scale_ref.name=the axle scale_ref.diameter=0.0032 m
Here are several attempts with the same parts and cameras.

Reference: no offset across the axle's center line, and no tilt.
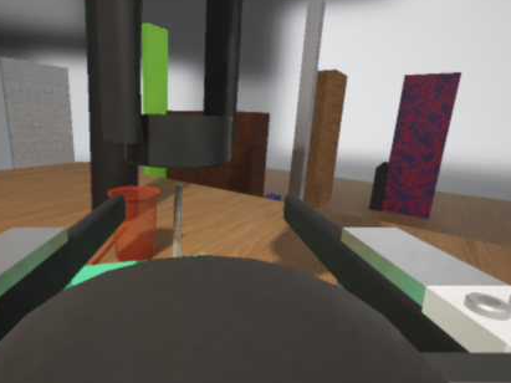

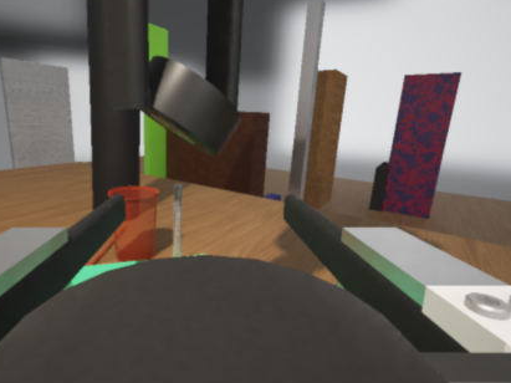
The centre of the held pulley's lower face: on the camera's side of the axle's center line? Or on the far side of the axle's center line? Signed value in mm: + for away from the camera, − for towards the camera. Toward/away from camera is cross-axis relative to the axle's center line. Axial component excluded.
2
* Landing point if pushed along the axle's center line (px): [172, 183]
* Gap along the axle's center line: 21 mm

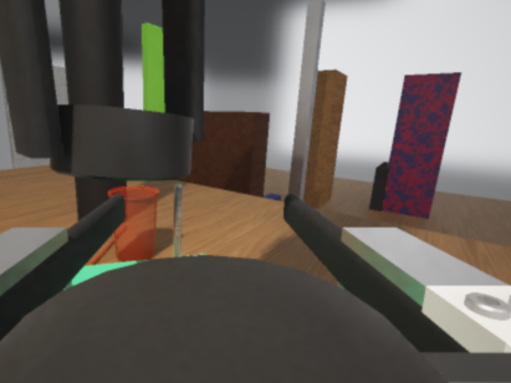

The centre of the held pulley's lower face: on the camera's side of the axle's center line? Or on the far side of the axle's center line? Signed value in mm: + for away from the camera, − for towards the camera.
-23
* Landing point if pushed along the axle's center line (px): [125, 201]
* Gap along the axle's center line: 9 mm

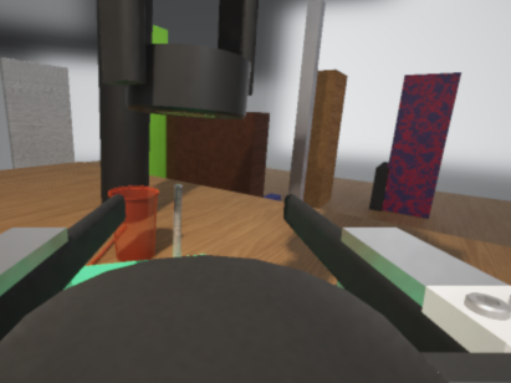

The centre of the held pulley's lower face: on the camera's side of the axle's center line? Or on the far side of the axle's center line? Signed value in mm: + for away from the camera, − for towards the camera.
-10
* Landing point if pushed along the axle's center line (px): [185, 190]
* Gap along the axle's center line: 26 mm

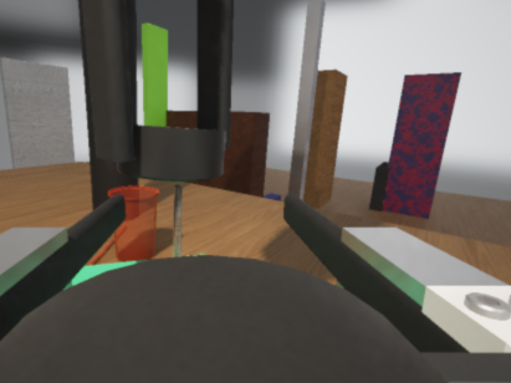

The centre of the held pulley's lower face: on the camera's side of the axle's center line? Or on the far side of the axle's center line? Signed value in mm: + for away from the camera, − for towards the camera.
-1
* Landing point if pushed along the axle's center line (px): [170, 185]
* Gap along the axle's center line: 5 mm

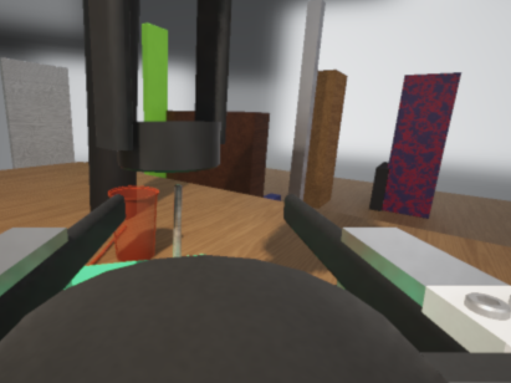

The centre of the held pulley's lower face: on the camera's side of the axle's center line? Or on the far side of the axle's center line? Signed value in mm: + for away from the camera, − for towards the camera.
4
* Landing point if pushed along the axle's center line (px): [169, 182]
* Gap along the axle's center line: 7 mm

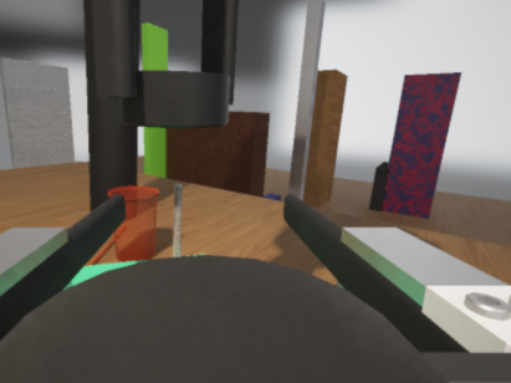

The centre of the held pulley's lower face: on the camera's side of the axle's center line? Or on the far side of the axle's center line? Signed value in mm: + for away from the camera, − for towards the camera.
1
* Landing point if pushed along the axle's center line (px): [174, 183]
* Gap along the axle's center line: 23 mm

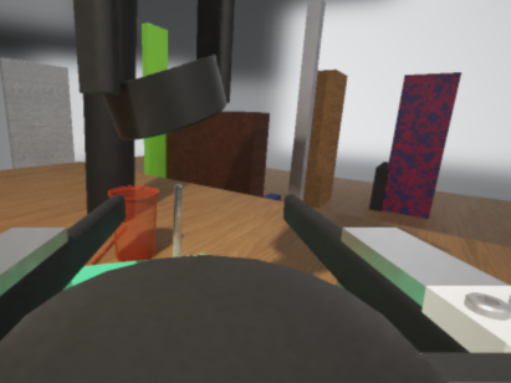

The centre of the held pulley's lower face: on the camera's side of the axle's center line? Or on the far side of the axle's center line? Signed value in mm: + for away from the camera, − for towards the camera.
-4
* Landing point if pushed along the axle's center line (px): [173, 186]
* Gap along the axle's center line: 24 mm
